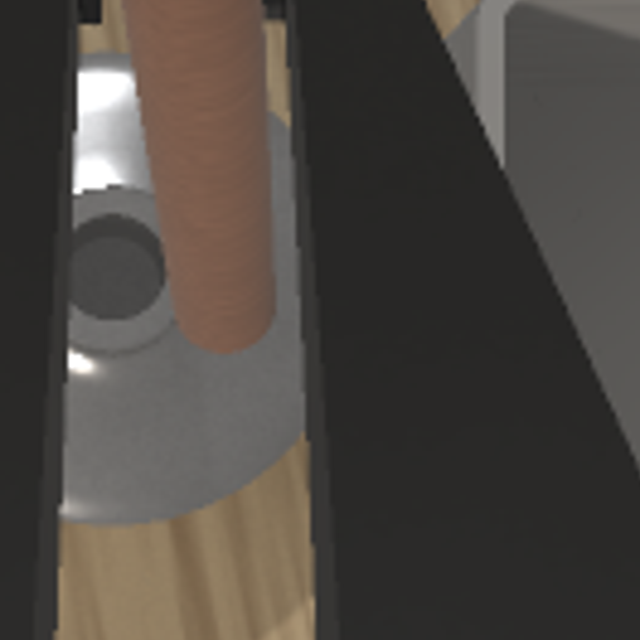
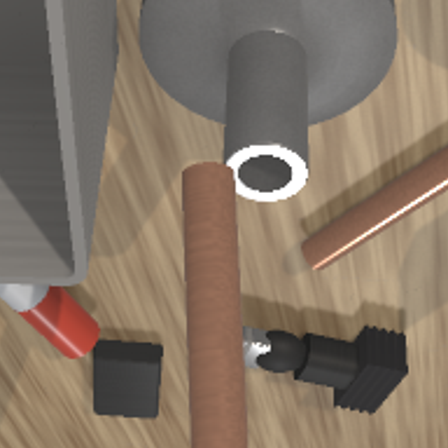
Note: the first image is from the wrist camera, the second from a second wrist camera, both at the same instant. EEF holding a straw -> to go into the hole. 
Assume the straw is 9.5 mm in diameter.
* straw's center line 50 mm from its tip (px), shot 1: [202, 94]
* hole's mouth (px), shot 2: [265, 173]

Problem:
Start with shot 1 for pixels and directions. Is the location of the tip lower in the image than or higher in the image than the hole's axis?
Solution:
lower

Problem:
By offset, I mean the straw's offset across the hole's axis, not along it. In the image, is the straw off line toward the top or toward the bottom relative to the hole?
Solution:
Toward the bottom
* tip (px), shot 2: [208, 174]

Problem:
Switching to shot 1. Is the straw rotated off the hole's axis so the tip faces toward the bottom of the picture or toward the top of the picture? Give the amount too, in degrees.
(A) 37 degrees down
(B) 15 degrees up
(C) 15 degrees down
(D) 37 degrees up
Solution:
C

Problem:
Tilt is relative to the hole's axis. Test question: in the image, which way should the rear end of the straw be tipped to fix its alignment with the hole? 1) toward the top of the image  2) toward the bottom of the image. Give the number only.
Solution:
2
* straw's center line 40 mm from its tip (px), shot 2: [217, 392]
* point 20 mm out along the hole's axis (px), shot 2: [263, 260]
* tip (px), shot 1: [224, 304]
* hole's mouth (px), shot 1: [112, 267]
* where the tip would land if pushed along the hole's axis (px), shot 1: [222, 306]
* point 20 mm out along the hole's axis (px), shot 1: [113, 253]
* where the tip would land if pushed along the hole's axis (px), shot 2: [209, 158]

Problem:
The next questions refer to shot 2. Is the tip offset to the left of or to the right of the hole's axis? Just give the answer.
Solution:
left

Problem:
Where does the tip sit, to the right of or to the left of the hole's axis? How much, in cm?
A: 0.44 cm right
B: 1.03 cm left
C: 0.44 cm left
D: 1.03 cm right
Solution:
B

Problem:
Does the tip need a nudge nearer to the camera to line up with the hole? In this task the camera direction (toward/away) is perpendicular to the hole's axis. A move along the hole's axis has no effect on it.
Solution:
no

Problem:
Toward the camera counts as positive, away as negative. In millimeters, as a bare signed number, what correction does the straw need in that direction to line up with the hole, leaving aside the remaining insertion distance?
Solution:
-3.6
